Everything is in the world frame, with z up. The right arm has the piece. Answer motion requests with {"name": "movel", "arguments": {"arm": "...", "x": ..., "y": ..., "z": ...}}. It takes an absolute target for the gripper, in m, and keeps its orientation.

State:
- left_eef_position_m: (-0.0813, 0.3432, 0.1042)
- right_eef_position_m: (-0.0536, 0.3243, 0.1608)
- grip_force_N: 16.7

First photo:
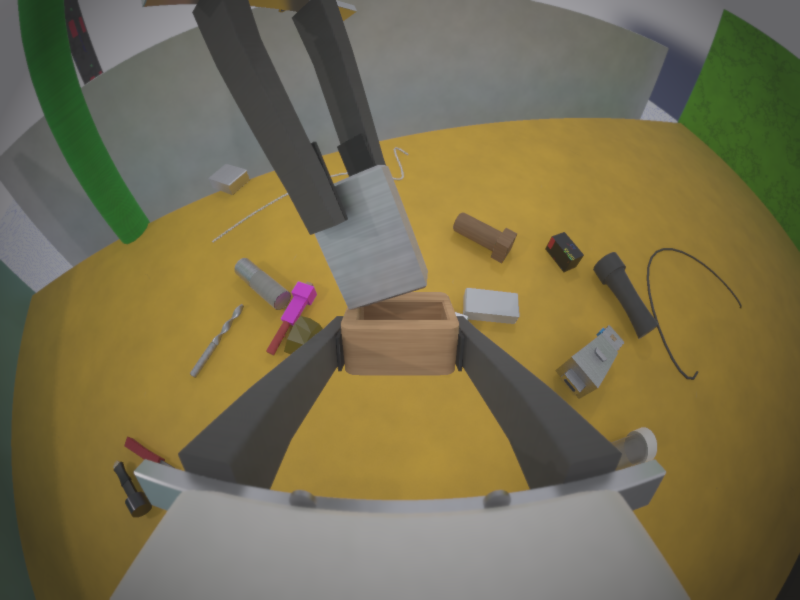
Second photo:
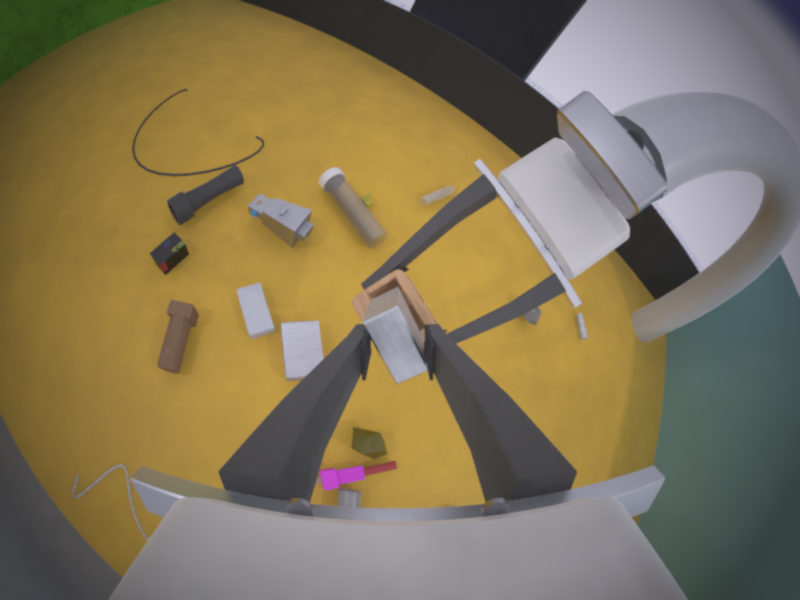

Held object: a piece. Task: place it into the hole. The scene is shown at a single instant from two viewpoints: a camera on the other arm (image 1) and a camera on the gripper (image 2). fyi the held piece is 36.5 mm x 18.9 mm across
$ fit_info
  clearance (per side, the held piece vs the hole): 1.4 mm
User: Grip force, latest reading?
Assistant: 16.7 N
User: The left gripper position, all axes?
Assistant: (-0.0813, 0.3432, 0.1042)
